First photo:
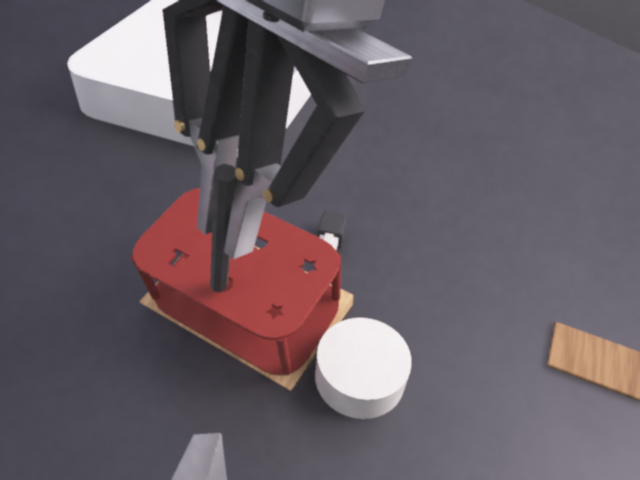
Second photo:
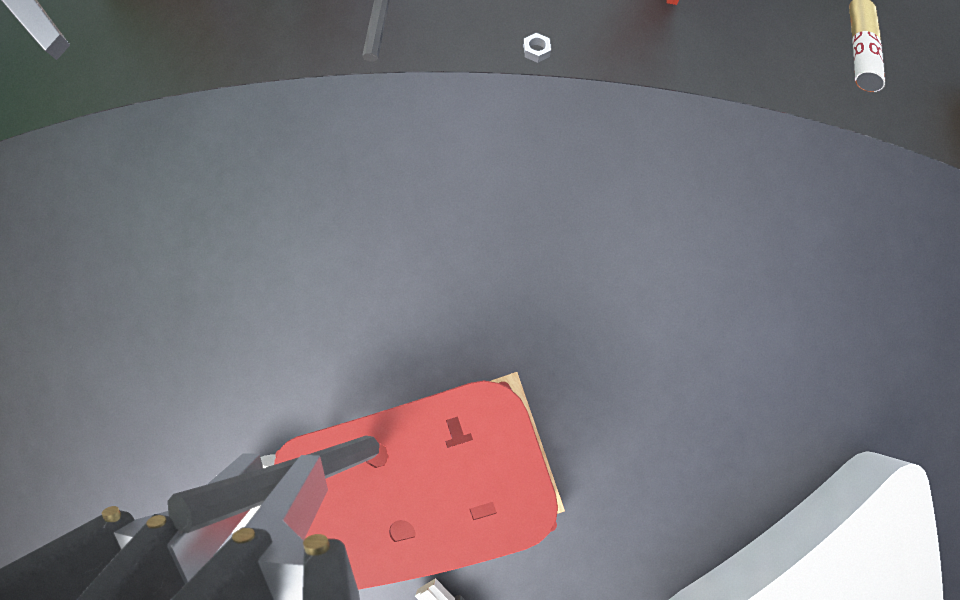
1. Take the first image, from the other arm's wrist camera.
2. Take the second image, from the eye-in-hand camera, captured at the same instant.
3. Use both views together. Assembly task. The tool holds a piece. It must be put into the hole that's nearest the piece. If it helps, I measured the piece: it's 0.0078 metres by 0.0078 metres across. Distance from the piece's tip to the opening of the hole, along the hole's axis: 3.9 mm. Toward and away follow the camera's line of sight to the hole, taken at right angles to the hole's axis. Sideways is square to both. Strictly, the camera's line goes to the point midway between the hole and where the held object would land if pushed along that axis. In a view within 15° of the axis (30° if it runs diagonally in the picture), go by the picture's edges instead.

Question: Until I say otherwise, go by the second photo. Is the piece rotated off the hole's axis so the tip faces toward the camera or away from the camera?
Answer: toward
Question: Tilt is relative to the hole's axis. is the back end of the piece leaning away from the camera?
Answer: yes
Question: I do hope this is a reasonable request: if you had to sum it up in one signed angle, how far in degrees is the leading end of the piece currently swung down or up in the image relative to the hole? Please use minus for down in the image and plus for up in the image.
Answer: +4°
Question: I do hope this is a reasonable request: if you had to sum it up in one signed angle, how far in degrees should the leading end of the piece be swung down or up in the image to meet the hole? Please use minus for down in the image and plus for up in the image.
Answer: -4°
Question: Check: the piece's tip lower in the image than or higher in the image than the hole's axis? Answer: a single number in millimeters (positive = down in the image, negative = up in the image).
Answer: -3.5
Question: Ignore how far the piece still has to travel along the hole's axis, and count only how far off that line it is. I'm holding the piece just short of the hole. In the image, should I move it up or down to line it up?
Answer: down
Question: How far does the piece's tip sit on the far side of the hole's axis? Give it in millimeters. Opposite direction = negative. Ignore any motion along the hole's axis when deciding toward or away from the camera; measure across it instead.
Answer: 0.3
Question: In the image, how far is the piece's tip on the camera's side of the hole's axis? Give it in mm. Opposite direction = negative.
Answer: -0.3
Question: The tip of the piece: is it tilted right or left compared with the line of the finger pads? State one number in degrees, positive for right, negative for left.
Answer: 12
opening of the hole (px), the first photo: (224, 283)
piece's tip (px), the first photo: (218, 285)
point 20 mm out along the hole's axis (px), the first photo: (217, 261)
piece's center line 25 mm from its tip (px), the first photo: (220, 258)
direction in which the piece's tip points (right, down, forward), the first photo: [-0.18, 0.54, 0.82]
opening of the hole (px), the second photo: (376, 455)
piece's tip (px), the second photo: (369, 446)
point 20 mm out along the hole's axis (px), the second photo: (357, 460)
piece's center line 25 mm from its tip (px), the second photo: (330, 461)
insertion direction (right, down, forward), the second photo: [0.09, 0.23, 0.97]
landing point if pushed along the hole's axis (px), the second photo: (372, 446)
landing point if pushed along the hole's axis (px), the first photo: (220, 289)
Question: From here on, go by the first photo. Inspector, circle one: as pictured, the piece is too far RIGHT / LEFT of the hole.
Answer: Left
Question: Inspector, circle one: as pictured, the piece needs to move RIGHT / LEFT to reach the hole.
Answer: Right
